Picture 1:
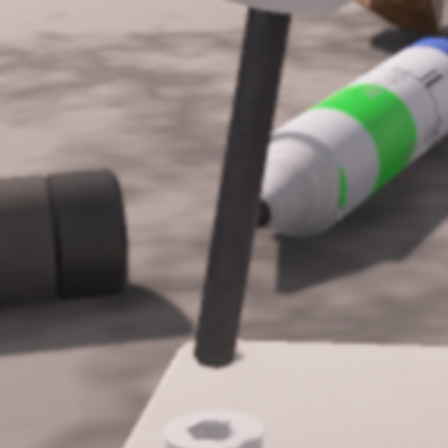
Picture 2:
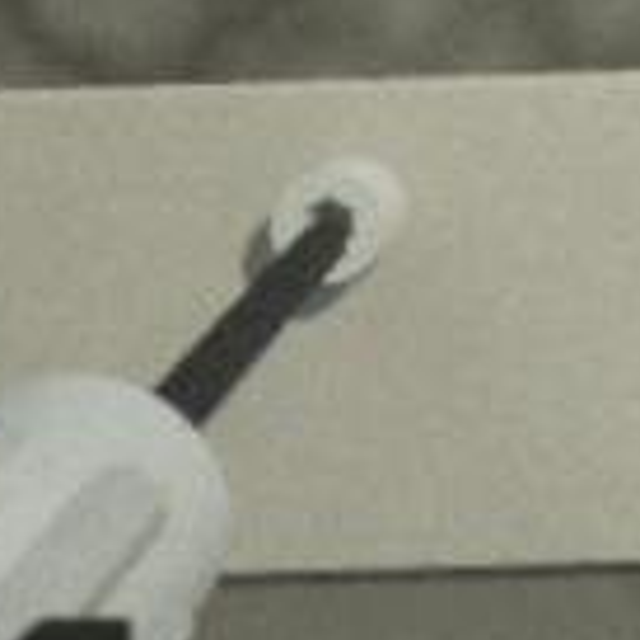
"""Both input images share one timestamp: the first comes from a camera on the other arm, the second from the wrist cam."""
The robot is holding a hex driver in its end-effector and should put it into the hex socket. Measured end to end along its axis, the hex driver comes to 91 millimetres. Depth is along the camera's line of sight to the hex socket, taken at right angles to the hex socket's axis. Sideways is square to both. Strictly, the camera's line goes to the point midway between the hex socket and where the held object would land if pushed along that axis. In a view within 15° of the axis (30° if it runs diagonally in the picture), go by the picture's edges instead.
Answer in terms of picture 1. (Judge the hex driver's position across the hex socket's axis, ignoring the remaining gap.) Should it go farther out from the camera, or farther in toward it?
Farther in toward the camera, 2.6 mm.
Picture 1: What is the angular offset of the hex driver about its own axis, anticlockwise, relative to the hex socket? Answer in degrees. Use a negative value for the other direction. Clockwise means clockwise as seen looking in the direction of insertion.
-2
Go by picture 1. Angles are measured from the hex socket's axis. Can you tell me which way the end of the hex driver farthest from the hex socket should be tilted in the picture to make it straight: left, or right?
Left
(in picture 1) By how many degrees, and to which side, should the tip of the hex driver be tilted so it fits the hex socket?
11° to the right
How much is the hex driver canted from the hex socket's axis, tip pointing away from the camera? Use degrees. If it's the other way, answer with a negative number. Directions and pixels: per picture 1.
3
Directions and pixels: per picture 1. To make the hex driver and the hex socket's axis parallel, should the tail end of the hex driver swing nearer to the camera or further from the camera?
Further
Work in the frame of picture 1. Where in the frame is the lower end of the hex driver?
[212, 362]
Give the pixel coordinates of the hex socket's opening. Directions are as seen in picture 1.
[213, 430]
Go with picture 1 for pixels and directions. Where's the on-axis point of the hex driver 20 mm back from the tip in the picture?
[241, 182]
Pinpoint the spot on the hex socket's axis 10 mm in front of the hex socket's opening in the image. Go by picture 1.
[209, 340]
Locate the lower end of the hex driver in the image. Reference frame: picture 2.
[327, 238]
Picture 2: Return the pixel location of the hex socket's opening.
[326, 226]
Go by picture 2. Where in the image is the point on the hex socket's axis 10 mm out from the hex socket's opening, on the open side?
[283, 252]
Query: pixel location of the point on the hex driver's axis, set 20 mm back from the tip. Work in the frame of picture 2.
[230, 347]
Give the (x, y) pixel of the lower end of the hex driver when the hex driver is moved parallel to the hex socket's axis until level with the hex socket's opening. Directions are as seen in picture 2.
[354, 222]
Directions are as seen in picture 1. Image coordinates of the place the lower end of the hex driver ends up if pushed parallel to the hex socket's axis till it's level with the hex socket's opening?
[214, 420]
